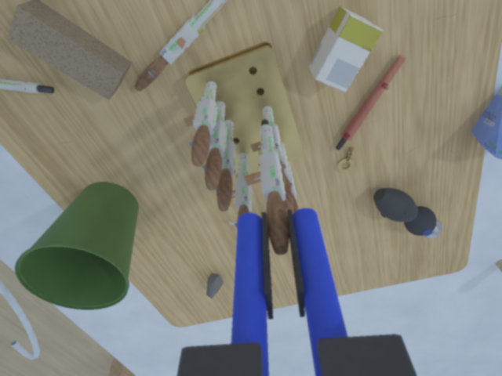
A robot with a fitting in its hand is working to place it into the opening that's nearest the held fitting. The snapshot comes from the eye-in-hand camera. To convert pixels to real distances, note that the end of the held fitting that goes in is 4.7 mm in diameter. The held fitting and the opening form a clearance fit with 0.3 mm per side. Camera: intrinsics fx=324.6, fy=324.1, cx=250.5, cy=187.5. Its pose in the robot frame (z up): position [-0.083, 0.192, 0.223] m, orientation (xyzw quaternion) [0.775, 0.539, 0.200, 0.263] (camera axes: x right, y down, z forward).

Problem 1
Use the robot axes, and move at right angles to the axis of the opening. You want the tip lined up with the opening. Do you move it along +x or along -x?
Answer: -x
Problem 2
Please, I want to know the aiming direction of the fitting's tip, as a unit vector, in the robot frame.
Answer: [0.00, 0.00, -1.00]
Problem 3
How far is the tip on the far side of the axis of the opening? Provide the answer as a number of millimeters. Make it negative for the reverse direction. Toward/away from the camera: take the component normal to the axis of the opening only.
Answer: 4.9
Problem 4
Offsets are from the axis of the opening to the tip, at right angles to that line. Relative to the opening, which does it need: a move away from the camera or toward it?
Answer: toward
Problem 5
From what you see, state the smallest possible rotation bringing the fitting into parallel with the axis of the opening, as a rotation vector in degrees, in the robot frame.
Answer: [0, 0, 0]
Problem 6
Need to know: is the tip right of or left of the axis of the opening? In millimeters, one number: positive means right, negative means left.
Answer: 0.3
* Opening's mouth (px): (260, 91)
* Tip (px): (264, 122)
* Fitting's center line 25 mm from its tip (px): (267, 144)
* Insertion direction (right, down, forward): [-0.03, -0.62, 0.78]
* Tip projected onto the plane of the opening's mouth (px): (261, 98)
